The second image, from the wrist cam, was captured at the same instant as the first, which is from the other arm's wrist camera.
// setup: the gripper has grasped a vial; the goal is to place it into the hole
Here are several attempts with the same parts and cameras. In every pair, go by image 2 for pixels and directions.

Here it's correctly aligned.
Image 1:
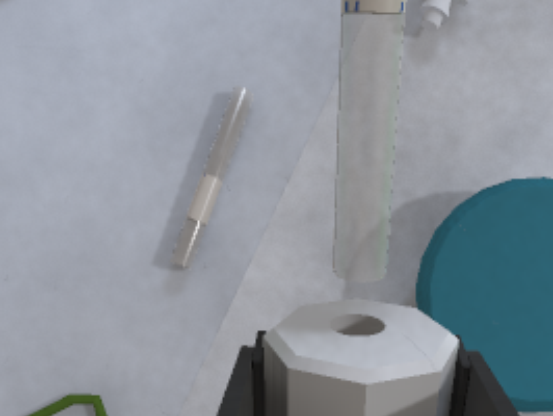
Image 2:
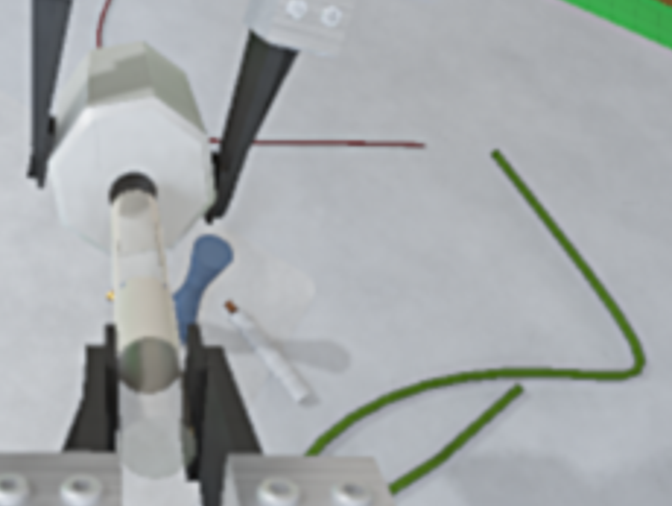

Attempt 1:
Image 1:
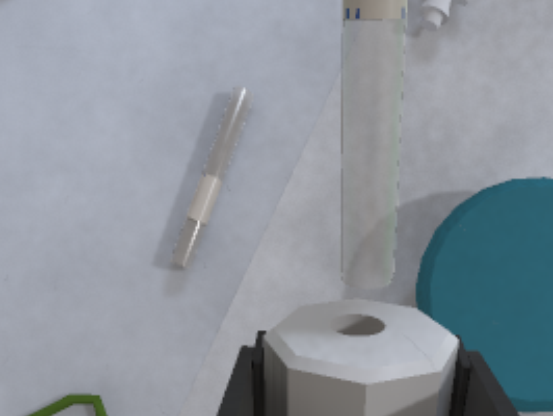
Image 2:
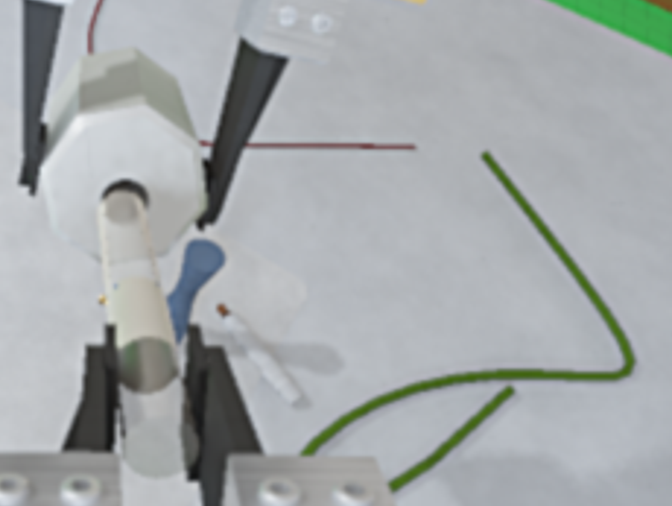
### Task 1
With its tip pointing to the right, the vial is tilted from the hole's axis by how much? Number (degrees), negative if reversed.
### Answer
-2
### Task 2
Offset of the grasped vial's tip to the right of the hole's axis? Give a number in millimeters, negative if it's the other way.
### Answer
-1.2
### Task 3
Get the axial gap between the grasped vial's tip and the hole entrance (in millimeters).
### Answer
10.8 mm
